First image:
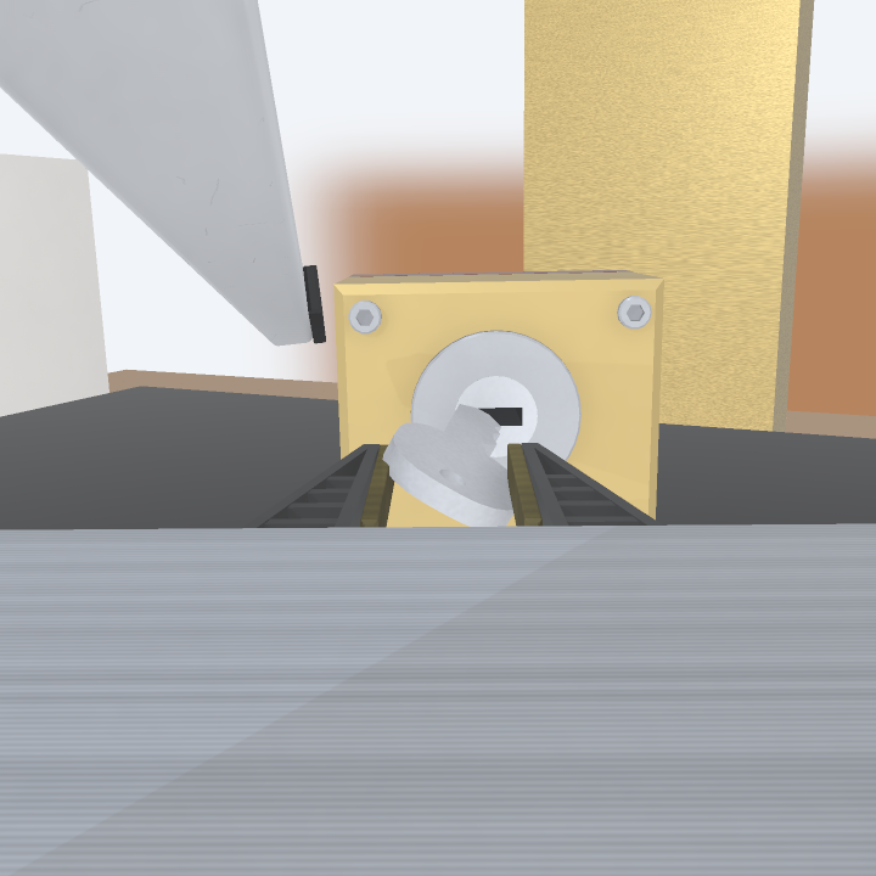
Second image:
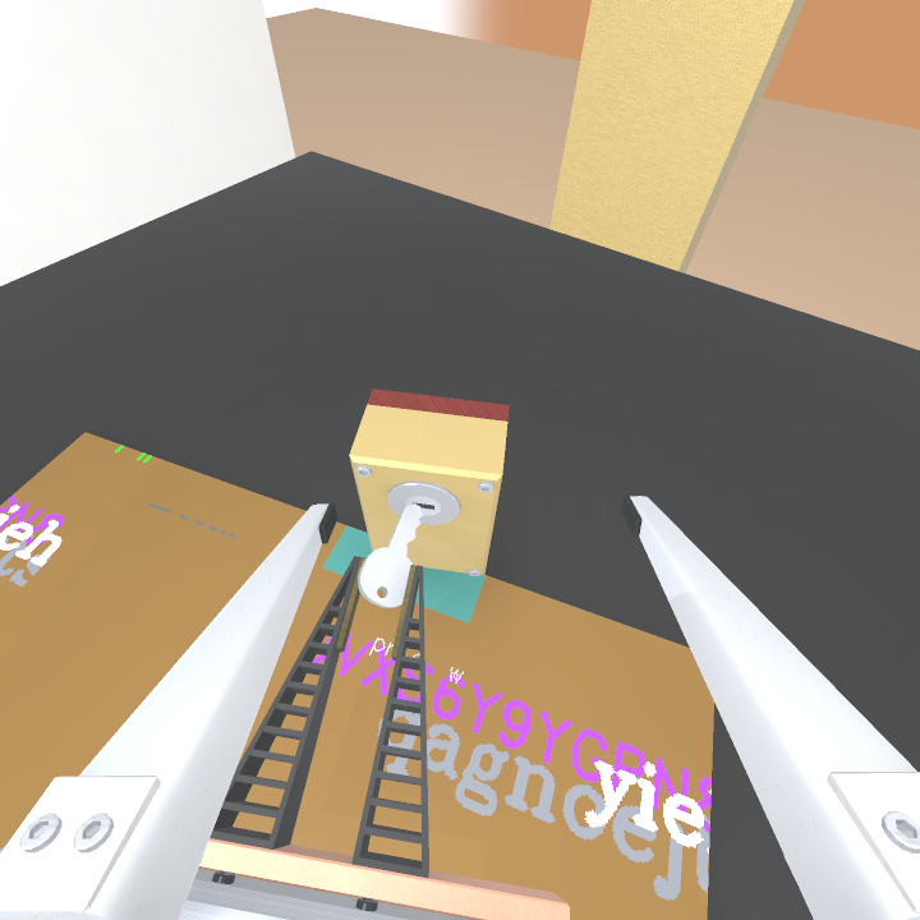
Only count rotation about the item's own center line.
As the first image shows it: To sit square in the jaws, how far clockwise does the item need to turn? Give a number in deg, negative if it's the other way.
-28.5

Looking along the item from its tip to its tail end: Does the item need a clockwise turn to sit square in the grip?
yes
